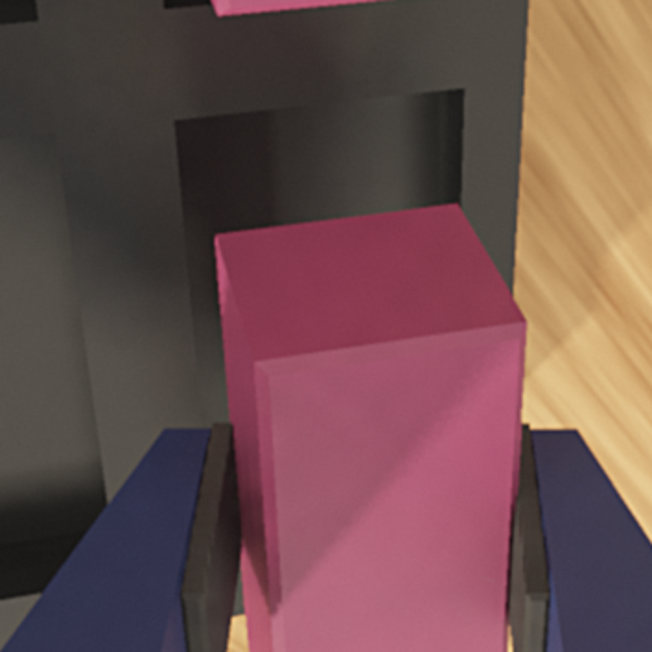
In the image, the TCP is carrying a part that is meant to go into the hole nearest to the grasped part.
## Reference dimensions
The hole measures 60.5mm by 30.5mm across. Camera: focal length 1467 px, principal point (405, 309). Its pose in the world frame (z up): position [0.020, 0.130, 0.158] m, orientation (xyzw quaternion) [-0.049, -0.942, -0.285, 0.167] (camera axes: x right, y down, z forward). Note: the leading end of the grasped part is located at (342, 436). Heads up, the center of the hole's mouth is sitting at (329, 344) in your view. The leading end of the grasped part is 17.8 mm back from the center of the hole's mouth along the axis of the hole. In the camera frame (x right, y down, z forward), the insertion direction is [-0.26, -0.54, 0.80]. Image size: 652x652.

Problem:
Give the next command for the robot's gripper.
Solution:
It's lined up and straight, so guide it straight in.

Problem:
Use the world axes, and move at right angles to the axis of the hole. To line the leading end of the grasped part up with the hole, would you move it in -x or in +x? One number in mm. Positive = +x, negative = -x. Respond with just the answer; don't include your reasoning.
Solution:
-3

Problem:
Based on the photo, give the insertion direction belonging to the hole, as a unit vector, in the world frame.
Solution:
[-0.09, 0.00, -1.00]

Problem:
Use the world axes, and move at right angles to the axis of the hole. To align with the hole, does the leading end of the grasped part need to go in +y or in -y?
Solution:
+y

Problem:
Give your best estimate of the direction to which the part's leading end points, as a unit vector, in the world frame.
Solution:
[-0.09, 0.00, -1.00]
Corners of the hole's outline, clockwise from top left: (173, 120), (464, 87), (452, 521), (214, 563)
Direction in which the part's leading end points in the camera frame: [-0.26, -0.53, 0.81]
